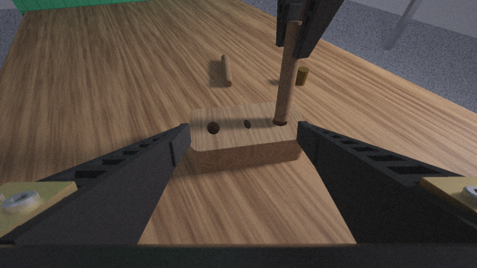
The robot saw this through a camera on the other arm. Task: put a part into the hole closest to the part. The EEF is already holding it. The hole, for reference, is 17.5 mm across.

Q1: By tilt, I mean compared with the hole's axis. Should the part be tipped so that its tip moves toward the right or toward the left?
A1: Its tip should move toward the left.
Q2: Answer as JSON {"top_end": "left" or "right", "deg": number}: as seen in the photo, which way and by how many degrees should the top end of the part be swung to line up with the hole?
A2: {"top_end": "right", "deg": 6}
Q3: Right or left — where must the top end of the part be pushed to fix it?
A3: It must be pushed to the right.
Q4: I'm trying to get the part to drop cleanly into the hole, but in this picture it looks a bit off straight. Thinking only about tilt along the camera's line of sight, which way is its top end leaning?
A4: Away from the camera
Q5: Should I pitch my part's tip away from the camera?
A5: Yes.
